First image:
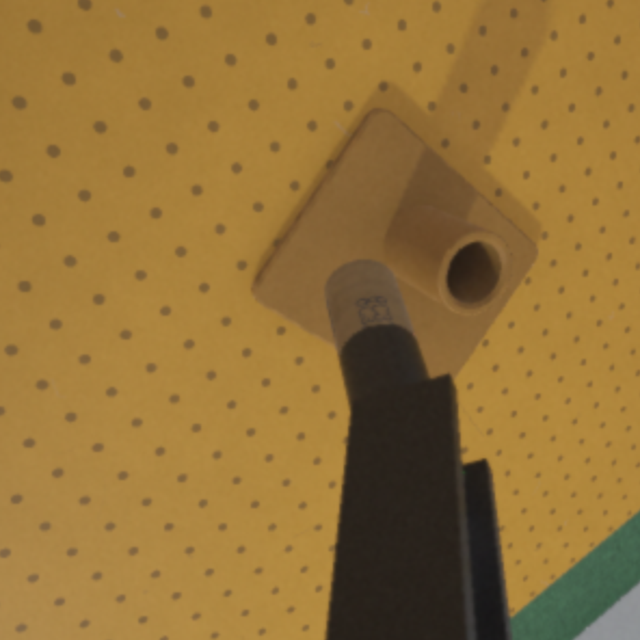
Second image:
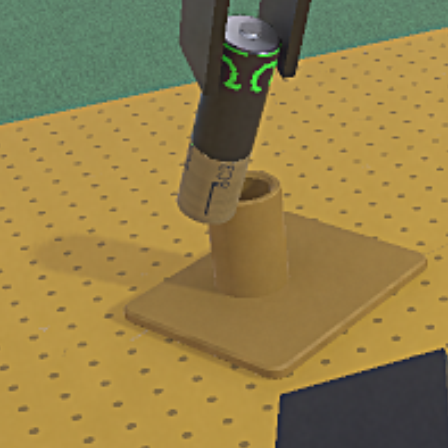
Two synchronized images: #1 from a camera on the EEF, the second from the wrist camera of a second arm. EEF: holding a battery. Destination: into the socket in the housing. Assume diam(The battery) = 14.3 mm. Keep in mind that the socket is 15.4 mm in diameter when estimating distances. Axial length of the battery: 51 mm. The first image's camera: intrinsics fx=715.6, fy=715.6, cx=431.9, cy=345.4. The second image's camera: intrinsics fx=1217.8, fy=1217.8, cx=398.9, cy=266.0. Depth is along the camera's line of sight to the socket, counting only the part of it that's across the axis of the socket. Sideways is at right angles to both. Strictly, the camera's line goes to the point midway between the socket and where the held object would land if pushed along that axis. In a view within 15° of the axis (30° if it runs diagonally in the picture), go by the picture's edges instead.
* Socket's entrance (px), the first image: [477, 274]
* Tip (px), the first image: [360, 288]
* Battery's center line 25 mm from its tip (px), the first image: [385, 375]
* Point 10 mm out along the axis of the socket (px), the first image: [501, 286]
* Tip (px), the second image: [206, 205]
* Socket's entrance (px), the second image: [242, 186]
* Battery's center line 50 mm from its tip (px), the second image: [249, 33]
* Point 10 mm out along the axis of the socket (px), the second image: [238, 153]
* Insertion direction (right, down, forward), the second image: [0.03, 0.87, 0.50]
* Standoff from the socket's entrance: 13.1 mm
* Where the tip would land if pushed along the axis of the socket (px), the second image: [212, 252]
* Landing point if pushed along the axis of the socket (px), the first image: [334, 270]
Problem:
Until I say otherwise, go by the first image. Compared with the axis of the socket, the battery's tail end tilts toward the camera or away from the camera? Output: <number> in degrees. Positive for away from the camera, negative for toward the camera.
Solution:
-2
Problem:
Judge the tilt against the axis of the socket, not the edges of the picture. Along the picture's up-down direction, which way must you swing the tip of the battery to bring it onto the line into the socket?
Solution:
Downward
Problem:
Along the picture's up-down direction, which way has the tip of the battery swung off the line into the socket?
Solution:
Upward
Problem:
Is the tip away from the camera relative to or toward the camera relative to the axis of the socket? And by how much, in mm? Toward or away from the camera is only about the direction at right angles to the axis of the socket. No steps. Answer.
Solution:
Toward, 33.0 mm
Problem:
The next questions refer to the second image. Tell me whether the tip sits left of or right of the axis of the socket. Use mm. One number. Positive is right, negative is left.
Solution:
-9.6
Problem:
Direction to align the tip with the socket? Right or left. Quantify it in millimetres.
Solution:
Right, 9.6 mm
